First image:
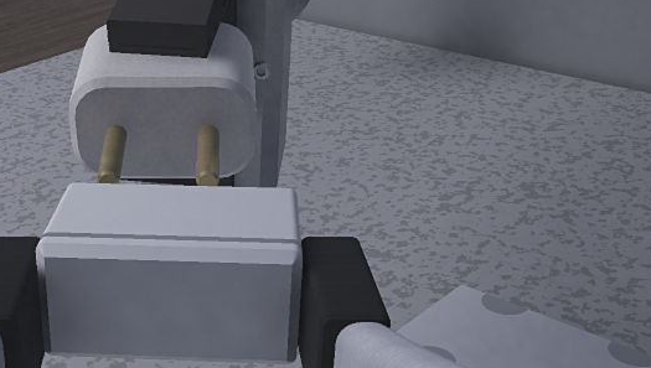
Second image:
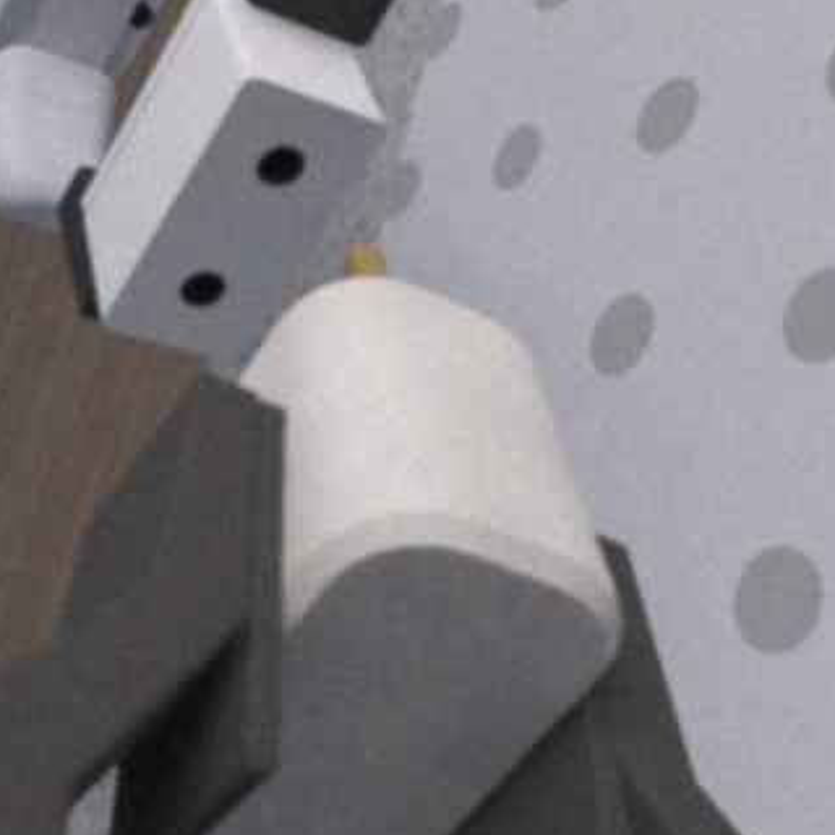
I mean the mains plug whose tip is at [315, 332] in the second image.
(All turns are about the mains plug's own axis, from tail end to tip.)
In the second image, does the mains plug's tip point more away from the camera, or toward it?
Away

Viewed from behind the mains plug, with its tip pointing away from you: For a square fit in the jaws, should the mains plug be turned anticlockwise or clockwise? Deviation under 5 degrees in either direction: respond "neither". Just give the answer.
neither

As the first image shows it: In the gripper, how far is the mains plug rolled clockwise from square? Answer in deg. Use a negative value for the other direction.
0
